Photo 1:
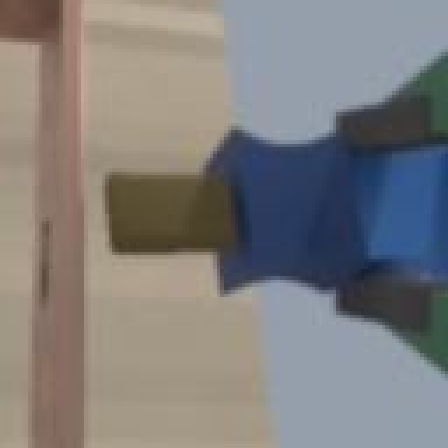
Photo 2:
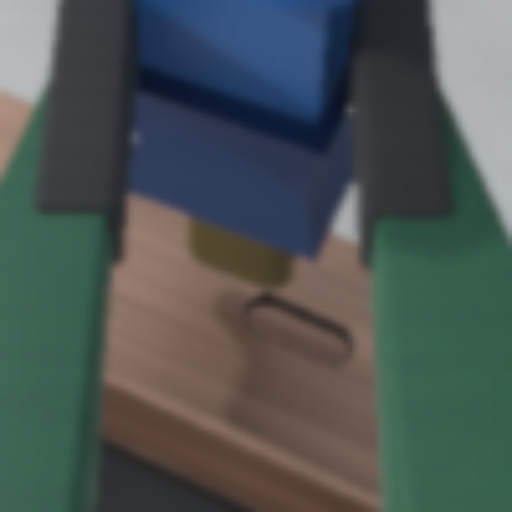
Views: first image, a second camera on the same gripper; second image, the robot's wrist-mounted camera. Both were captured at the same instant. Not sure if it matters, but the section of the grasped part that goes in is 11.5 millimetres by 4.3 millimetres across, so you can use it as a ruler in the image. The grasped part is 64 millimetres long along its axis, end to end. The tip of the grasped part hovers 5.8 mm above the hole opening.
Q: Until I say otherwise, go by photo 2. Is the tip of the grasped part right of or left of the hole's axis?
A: left
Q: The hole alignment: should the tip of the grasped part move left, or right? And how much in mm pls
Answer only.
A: right, 7.3 mm
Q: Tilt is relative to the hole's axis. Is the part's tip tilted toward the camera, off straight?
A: Yes.
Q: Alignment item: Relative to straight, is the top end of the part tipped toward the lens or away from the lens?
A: The top end is tipped 2° away from the lens.
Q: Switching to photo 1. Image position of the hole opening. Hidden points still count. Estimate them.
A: [66, 262]
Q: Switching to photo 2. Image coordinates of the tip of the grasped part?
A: [240, 261]
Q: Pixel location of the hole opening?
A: [299, 328]
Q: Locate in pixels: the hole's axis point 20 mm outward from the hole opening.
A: [323, 234]
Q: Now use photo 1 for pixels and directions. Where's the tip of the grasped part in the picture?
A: [109, 213]
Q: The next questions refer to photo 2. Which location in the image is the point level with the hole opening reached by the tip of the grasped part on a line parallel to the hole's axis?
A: [236, 287]
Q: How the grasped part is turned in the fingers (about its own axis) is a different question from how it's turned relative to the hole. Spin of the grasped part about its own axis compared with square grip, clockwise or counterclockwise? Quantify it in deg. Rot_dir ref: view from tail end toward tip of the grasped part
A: clockwise, 23°
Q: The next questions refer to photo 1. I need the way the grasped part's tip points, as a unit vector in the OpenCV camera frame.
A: [-0.96, 0.00, -0.27]
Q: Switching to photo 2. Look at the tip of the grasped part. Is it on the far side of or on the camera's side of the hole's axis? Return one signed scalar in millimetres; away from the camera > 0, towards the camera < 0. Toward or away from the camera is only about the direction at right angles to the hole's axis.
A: 3.1
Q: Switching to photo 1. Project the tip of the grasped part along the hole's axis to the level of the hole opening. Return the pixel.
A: [65, 210]
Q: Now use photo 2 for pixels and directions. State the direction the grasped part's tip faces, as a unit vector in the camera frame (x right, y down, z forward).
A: [0.02, 0.62, 0.79]
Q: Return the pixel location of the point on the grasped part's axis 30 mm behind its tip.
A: [242, 77]
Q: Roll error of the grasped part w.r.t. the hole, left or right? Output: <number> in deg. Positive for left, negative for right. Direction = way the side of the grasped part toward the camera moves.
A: -1
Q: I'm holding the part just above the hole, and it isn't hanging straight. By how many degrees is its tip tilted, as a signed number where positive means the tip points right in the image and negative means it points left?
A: 5°
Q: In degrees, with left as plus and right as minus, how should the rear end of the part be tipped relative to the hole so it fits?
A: -5°
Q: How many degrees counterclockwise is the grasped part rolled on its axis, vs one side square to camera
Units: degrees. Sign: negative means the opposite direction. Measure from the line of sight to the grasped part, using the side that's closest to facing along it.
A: -23
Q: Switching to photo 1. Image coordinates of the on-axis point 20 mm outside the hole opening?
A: [219, 271]
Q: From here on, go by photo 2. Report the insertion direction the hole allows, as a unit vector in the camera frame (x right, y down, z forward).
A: [-0.05, 0.57, 0.82]
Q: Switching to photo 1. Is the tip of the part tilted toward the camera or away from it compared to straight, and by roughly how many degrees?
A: Toward the camera, 3°
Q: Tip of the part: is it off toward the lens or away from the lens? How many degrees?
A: Toward the lens, 3°
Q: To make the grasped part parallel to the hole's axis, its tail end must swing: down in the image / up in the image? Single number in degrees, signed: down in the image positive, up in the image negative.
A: 4
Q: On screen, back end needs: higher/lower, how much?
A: Lower, 4°
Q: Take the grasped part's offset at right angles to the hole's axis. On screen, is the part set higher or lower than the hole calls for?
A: higher
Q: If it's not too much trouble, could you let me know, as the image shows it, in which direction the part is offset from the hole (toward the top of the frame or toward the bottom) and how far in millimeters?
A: Toward the top of the frame, 6.7 mm
